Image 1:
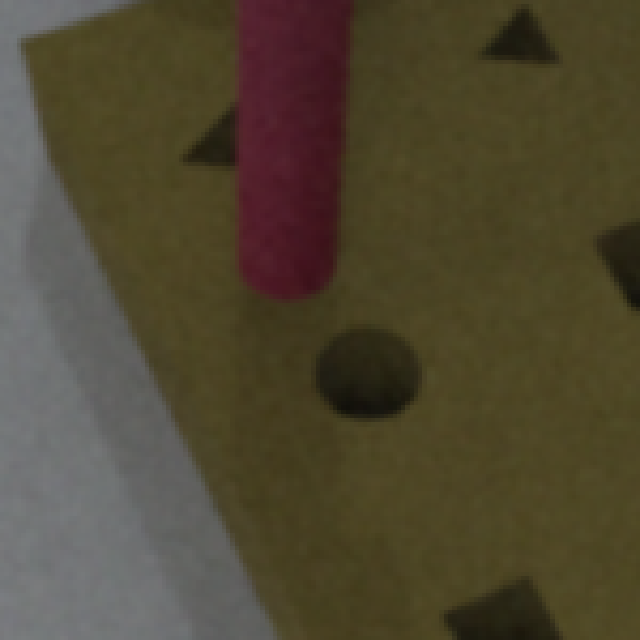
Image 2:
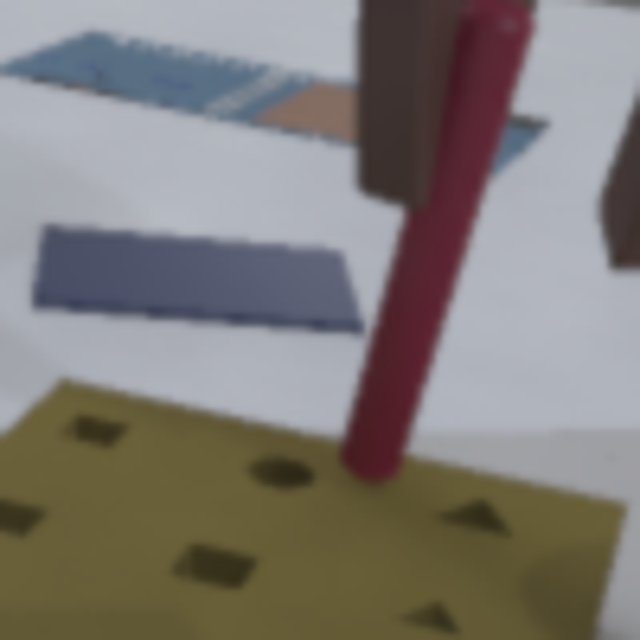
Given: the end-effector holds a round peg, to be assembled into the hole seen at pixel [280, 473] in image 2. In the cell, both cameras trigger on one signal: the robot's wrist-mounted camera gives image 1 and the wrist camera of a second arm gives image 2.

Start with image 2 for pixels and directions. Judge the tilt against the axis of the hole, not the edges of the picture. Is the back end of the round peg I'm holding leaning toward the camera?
Yes.

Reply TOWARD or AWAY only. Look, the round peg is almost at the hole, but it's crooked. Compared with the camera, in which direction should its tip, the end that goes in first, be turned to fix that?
TOWARD

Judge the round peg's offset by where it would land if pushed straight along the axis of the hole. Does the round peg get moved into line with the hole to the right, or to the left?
left

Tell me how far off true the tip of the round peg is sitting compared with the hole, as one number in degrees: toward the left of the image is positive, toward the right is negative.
6°

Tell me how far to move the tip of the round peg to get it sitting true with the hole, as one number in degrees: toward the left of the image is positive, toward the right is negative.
-6°

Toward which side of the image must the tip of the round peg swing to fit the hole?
Right
